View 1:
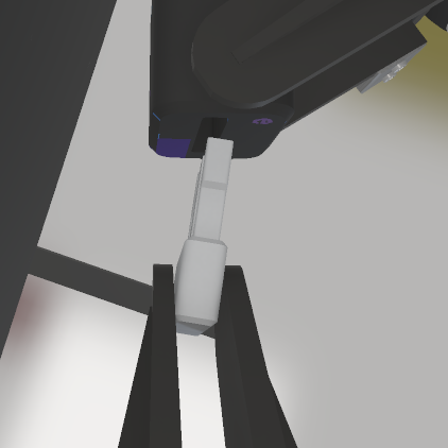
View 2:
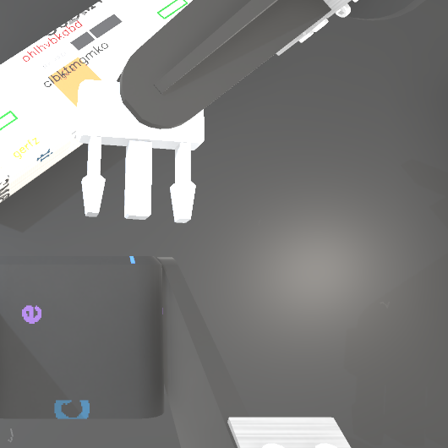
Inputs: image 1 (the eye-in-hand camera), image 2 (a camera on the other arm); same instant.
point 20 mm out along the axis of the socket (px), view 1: [208, 218]
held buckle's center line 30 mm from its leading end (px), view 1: [193, 297]
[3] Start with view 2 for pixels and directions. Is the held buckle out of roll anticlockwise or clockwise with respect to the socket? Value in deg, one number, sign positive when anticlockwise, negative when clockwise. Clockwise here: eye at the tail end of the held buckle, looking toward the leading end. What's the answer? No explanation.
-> 1
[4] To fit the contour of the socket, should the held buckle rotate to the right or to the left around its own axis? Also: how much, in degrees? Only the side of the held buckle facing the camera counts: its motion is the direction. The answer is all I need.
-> left, 1 deg
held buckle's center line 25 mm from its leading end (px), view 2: [139, 127]
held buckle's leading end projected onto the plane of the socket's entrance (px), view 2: [137, 256]
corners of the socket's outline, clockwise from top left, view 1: [202, 117], [229, 117], [213, 152], [191, 152]
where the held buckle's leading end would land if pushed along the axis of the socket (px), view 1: [213, 114]
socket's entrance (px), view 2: [72, 256]
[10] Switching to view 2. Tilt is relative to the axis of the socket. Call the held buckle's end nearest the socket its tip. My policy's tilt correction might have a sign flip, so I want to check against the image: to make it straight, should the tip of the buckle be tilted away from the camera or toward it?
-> The tip should be tilted away from the camera.
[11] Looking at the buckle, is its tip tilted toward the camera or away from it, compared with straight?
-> toward
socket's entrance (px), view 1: [208, 136]
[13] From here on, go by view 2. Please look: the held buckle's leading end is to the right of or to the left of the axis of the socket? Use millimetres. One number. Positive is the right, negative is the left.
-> 16.8
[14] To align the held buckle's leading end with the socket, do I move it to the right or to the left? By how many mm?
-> left, 16.8 mm
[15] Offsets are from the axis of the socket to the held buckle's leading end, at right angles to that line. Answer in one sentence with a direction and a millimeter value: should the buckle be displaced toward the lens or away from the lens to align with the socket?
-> It should be displaced 3.1 mm toward the lens.
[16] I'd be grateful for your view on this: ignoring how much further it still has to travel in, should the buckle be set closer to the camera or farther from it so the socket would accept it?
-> closer
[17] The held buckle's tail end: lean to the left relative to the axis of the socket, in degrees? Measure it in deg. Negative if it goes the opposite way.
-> -2
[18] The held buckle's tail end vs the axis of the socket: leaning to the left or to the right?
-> right
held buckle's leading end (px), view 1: [214, 159]
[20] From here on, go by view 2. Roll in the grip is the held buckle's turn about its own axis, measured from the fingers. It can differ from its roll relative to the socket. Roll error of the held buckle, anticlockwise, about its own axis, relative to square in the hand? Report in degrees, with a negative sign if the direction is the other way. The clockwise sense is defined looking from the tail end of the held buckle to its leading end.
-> 0
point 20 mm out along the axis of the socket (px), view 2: [72, 179]
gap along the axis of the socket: 10.0 mm
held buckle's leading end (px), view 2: [137, 217]
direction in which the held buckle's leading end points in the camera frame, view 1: [0.17, -0.96, 0.23]
